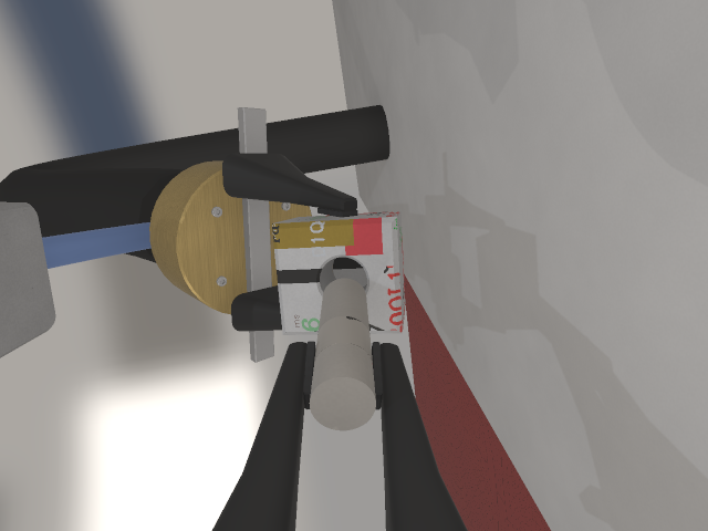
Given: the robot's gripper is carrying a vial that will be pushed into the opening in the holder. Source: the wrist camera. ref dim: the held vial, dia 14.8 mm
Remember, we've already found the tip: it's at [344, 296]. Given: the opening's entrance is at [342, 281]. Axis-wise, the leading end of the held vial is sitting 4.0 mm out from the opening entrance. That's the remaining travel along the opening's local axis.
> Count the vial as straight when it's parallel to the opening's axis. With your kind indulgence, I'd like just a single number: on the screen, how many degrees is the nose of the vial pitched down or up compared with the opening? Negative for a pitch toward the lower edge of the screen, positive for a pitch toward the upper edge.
+11°
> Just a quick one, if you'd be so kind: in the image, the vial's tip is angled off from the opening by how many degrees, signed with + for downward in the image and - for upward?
-11°
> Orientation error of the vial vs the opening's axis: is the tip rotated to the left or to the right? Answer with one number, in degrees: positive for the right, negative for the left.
-9
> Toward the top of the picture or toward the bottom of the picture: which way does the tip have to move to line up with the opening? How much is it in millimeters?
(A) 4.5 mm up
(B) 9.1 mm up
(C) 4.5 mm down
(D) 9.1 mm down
A
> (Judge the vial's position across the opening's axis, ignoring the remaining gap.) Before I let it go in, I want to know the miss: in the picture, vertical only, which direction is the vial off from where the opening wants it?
Down
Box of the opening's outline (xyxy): [319, 257, 366, 304]
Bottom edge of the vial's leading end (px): [344, 314]
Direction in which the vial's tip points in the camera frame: [-0.01, -0.38, 0.93]
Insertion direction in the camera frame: [0.15, -0.19, 0.97]
